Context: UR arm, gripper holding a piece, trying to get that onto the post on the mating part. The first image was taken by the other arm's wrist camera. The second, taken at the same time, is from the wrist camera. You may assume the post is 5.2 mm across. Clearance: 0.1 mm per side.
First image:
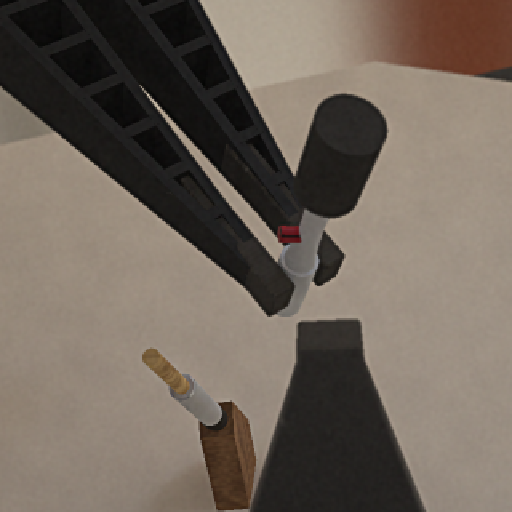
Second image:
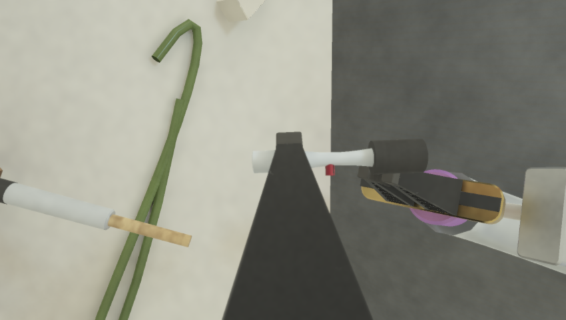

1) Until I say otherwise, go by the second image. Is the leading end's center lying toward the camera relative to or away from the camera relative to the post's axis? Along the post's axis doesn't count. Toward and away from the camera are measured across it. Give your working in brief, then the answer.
The second image: leading end at (253, 162), post at (189, 241)
The first image: leading end at (283, 301), post at (151, 356)
Let g be the gap along the axis, d the offset away from the second image's camera, and s the offset downward in the second image
s ≈ -39.7 mm
In the second image it looks 14.6 mm out along the axis: 1.0 g + 0.09 d + 0.01 s = 14.6
In the first image it looks -34.6 mm across the axis (down is positive): 0.76 d + 0.65 s = -34.6
Solving: g = 16.0 mm, d = -11.6 mm
Answer: Toward

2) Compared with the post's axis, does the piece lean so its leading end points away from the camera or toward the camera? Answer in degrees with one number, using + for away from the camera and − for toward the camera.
10

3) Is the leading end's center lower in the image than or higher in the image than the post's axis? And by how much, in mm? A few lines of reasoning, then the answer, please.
Leading end at (253, 162), post at (189, 241)
Gap along the axis ≈ 16.2 mm
Pushed straight on, it lands at (216, 151)
Its miss has a component of 94.2 px up in the image
Scale that way ≈ 2.37 px/mm
Offset = 94.2 / 2.37 = 39.7 mm
Answer: 39.7 mm higher

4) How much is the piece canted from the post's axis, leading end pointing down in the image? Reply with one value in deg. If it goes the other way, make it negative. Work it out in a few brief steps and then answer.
Leading end at (253, 162)
50 mm back along its center line: (371, 157)
If it were straight, that would be at (362, 194)
The difference has a component of 34.6 px up in the image
At about 2.28 px/mm, that's 34.6 / 2.28 = 15.2 mm
Its rear end leans asin(15.2 / 50) = 18° that way, so its leading end points down in the image
Answer: 18
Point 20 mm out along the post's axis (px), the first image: (128, 335)
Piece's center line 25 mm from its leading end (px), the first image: (302, 251)
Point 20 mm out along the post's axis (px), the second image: (234, 253)
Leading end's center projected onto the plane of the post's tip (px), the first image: (291, 321)

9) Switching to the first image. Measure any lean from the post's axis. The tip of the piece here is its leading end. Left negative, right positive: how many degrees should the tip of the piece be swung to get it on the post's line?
18°

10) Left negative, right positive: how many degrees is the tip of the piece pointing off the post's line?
-18°
